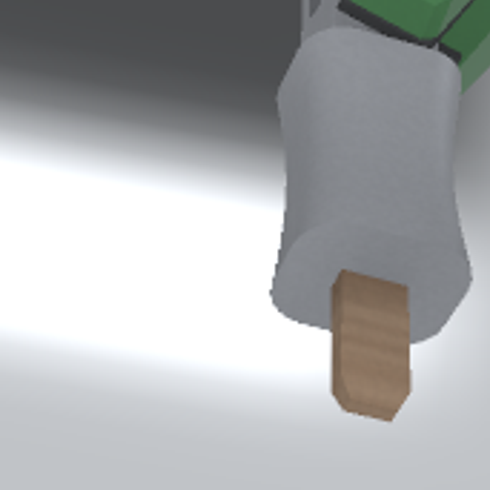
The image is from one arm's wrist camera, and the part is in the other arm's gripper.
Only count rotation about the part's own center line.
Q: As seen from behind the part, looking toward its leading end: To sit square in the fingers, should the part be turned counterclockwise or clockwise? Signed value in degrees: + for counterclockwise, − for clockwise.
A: -4.8

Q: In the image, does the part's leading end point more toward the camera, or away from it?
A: toward
